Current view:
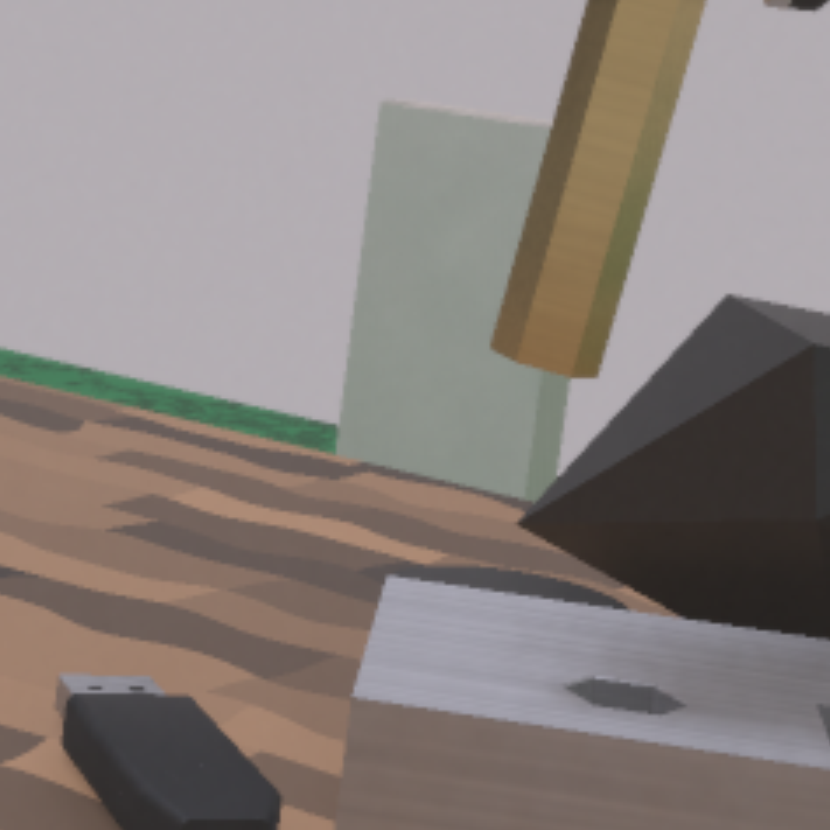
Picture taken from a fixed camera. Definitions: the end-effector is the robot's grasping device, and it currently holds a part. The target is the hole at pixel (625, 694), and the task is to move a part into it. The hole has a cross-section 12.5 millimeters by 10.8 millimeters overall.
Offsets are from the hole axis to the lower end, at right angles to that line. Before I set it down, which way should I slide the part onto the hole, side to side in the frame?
Right

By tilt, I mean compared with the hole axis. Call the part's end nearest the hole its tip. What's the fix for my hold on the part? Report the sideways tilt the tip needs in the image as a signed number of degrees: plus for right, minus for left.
8°

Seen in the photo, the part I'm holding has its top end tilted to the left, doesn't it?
No

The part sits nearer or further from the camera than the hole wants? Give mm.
Nearer, 5.6 mm.

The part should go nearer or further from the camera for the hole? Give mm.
Further, 5.6 mm.
